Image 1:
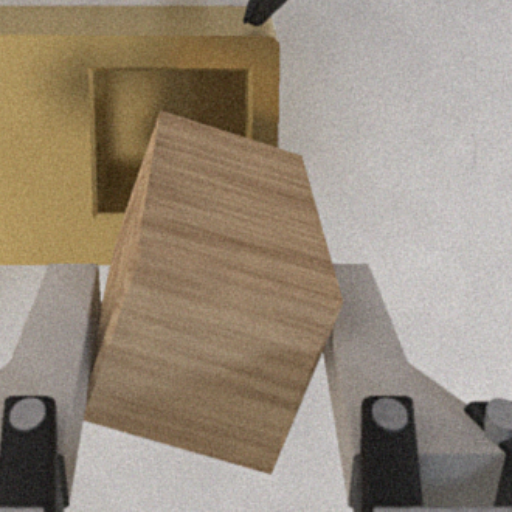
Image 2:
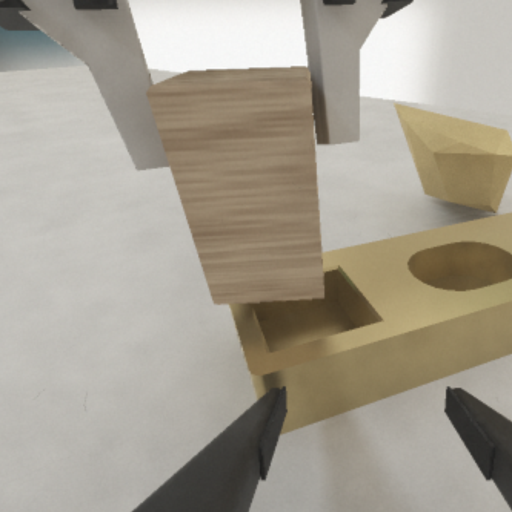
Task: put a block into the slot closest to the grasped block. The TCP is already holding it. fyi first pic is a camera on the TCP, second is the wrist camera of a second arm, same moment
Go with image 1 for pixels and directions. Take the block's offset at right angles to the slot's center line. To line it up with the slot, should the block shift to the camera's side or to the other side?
the camera's side
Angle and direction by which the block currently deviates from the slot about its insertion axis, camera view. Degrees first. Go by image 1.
19° clockwise
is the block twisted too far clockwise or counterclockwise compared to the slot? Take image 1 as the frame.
clockwise
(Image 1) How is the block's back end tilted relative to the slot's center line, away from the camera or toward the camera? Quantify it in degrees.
0 degrees
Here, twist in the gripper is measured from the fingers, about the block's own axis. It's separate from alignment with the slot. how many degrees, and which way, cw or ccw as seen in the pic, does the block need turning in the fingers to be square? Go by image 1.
19° ccw
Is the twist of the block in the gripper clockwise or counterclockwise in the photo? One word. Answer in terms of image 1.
clockwise
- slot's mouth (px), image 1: [171, 145]
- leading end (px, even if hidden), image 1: [207, 196]
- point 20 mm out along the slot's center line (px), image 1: [165, 185]
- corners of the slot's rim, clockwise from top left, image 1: [92, 71], [248, 72], [247, 216], [96, 215]
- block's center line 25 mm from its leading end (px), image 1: [207, 260]
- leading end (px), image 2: [274, 274]
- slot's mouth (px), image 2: [308, 302]
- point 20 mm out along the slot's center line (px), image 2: [303, 247]
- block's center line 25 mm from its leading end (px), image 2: [260, 198]
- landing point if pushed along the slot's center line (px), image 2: [277, 295]
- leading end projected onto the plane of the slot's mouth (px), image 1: [208, 179]
